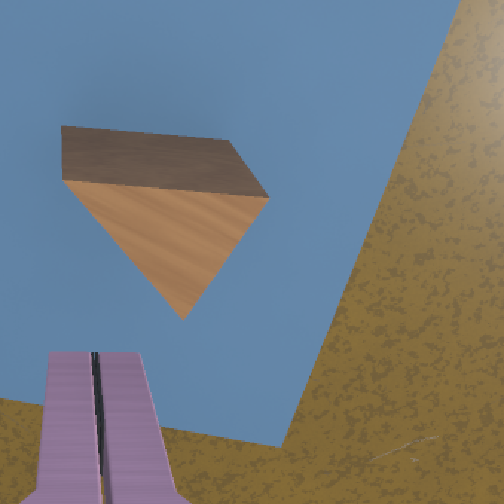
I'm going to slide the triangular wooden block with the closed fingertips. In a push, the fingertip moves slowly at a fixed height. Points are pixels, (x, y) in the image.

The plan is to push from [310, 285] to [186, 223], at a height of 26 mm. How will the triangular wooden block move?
It slides along with almost no turn.

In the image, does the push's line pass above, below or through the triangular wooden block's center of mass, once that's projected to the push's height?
Through it

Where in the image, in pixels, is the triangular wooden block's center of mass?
[160, 199]
